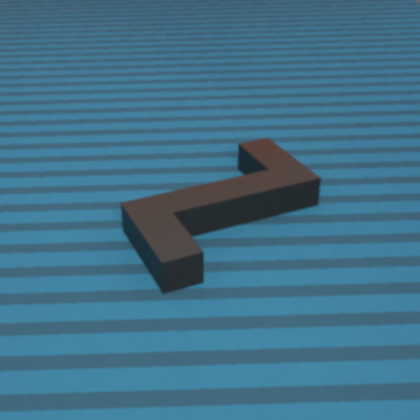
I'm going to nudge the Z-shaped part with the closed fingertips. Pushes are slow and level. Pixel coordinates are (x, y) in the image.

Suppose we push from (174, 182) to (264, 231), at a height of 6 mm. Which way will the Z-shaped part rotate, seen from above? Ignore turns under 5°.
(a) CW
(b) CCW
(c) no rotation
b
